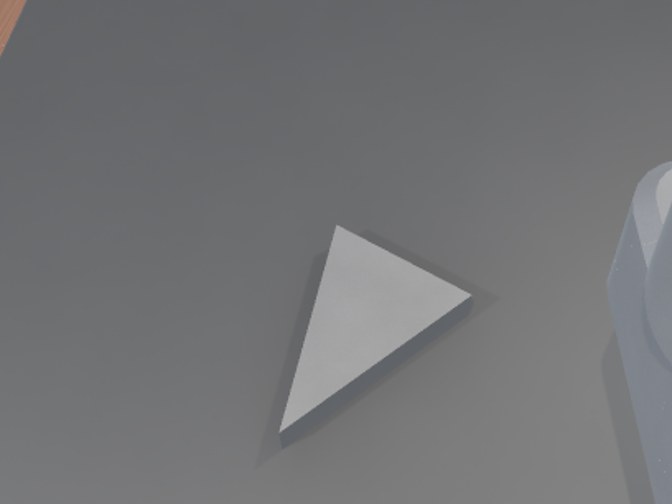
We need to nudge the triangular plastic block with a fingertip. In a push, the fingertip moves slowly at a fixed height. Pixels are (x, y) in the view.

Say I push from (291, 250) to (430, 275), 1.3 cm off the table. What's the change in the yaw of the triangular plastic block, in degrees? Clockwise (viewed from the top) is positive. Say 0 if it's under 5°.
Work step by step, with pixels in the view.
In the view, it goes mostly right.
The center of mass is at (364, 323).
The push's line passes above the center of mass.
Pushing right, above the center of mass, turns it clockwise.
Answer: 51
